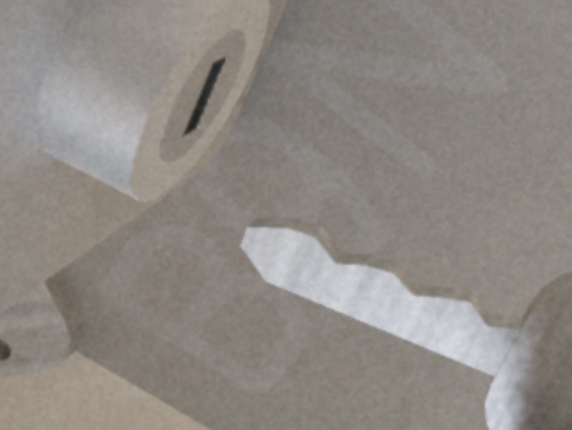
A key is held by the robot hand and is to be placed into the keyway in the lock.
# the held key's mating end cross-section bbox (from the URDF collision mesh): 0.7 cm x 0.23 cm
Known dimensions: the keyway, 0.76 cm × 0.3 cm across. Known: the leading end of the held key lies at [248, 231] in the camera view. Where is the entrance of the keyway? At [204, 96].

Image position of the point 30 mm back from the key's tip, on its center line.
[548, 360]
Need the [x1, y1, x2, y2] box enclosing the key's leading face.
[240, 217, 256, 246]
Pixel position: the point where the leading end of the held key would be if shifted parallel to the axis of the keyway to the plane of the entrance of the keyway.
[162, 186]
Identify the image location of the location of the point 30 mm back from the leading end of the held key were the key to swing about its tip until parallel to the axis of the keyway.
[536, 384]
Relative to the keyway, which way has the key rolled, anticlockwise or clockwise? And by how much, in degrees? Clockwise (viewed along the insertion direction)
Anticlockwise, 0.4 degrees
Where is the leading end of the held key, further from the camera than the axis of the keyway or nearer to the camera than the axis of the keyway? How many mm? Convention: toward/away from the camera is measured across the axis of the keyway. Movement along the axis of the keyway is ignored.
Further, 3 mm
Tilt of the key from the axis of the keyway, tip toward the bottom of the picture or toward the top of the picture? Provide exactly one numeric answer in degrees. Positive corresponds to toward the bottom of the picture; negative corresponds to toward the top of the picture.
5.1
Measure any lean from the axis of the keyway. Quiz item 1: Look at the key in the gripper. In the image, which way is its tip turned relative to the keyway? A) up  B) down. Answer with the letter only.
B
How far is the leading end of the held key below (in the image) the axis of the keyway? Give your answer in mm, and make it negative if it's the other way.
9
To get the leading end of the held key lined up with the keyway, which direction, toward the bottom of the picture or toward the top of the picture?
Up
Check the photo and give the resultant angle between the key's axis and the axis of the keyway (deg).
5.1 degrees
